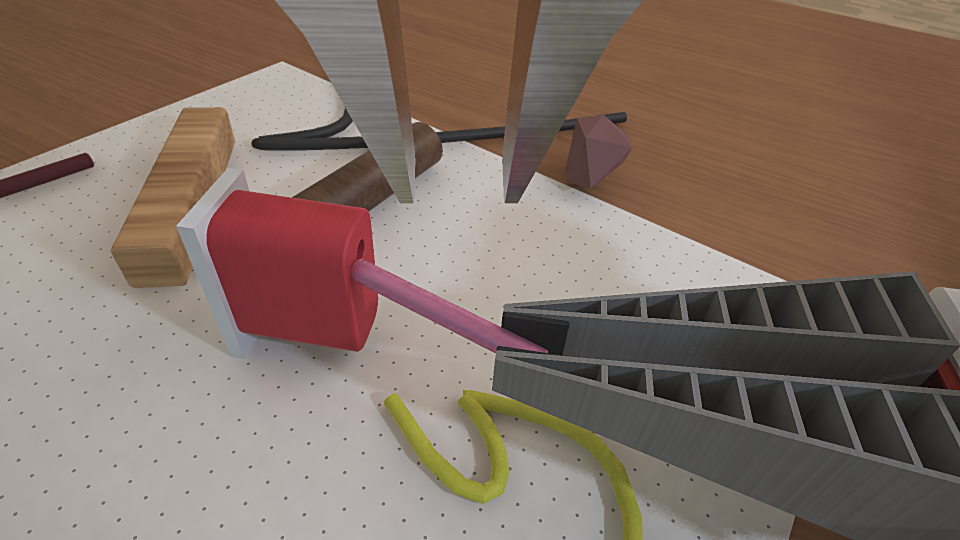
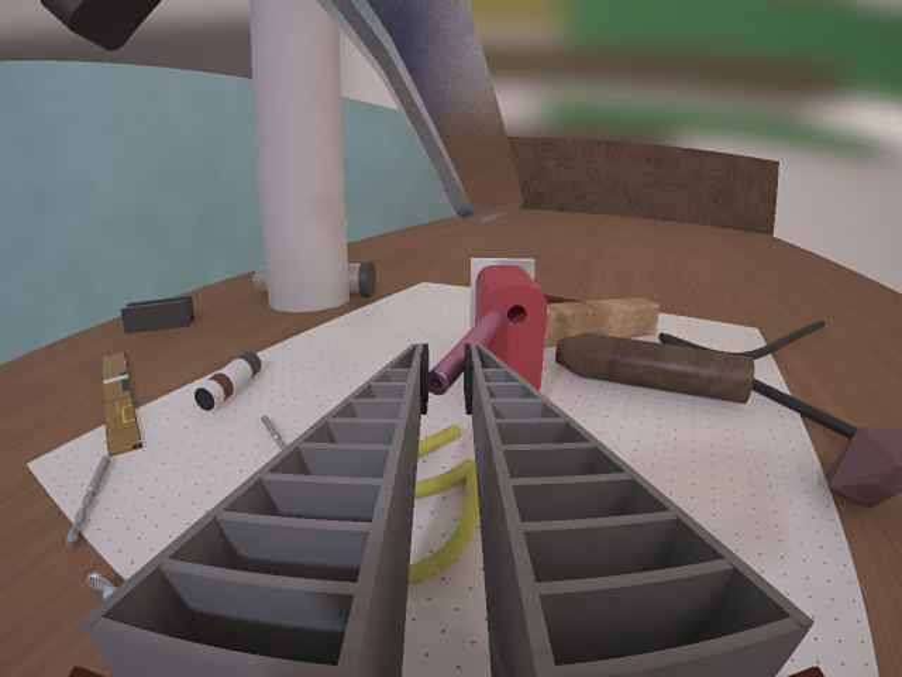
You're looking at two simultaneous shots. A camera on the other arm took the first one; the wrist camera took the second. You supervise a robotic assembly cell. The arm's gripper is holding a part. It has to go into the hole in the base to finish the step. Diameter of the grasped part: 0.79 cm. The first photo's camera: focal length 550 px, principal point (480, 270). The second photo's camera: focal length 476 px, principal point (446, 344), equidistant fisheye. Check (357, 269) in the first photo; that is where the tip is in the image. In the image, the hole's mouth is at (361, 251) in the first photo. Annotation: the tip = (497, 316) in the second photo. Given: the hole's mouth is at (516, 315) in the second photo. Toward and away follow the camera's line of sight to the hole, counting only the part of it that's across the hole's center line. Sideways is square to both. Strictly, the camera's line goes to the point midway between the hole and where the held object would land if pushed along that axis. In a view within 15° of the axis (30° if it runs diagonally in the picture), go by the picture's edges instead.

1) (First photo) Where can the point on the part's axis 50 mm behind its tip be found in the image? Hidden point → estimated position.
(488, 335)
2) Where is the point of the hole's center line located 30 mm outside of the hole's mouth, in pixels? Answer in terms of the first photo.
(446, 264)
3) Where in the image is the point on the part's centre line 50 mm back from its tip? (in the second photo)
(457, 360)
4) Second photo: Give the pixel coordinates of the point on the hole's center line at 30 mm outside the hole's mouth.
(528, 338)
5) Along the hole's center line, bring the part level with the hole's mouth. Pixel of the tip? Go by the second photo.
(496, 315)
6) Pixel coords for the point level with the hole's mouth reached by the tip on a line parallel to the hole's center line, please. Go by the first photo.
(353, 268)
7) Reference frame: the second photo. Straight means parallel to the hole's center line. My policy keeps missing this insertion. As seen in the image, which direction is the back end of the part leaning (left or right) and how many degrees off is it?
Left, 19.6 degrees
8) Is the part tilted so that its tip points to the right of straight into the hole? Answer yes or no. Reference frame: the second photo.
yes
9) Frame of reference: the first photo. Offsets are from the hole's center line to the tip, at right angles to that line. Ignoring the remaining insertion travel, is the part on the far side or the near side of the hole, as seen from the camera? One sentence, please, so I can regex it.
It is on the near side.
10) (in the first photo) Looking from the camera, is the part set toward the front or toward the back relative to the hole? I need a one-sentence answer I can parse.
It is set toward the front.
